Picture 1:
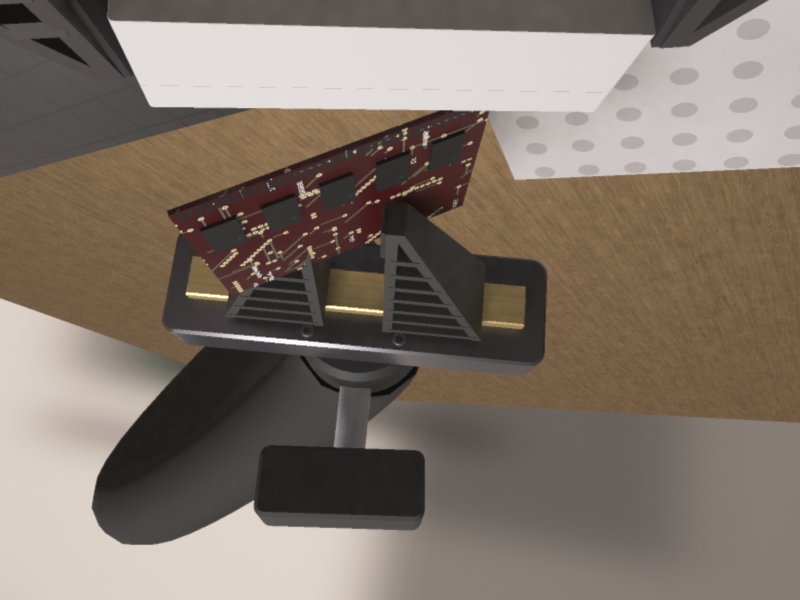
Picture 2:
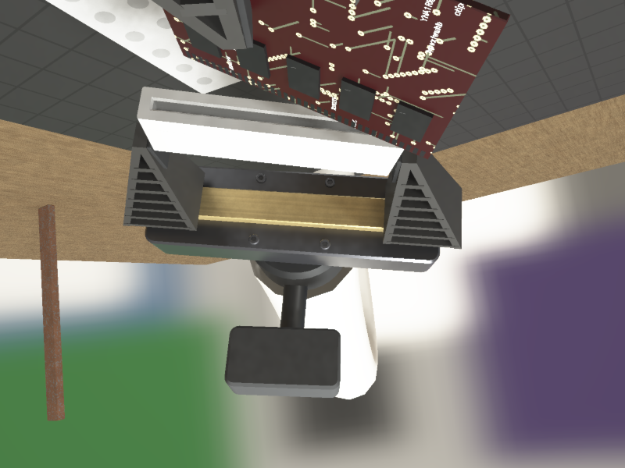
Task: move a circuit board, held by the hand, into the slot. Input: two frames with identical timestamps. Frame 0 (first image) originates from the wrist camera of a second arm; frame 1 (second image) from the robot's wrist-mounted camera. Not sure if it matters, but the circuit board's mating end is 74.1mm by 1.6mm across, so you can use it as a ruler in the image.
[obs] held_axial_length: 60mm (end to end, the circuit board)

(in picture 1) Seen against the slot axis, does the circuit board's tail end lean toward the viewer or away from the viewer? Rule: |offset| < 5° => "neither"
neither
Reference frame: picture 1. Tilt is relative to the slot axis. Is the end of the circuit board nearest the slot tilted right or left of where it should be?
left
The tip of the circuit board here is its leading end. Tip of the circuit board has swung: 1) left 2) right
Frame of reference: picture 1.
1
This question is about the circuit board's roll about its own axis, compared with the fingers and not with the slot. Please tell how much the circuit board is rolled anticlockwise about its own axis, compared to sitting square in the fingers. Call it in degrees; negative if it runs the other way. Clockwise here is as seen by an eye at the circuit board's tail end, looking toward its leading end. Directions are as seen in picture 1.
-28
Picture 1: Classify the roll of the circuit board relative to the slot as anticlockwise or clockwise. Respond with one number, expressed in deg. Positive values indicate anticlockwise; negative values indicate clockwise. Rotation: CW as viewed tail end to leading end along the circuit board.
-20
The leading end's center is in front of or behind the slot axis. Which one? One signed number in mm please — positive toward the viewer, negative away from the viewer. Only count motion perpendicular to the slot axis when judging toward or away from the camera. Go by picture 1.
5.7
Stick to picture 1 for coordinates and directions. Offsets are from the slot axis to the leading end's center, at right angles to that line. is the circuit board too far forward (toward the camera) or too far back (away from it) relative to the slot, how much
too far forward, 5.7 mm
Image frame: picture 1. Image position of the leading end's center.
x=335, y=151
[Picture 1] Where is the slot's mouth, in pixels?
x=380, y=82
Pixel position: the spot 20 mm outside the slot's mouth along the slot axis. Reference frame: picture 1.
x=372, y=133
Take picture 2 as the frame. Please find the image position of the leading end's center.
x=303, y=104
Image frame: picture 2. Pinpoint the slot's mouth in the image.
x=274, y=117
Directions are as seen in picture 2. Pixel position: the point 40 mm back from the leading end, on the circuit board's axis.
x=299, y=11
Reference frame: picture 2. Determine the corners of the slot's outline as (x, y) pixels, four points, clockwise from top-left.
x=153, y=99, x=393, y=127, x=392, y=136, x=152, y=108
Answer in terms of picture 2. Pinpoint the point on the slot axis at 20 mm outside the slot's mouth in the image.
x=275, y=84
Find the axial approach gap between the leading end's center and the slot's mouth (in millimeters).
19.4 mm
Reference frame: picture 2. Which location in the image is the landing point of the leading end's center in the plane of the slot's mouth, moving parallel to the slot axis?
x=299, y=134
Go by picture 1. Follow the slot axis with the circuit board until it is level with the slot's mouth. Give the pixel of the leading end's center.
x=337, y=104
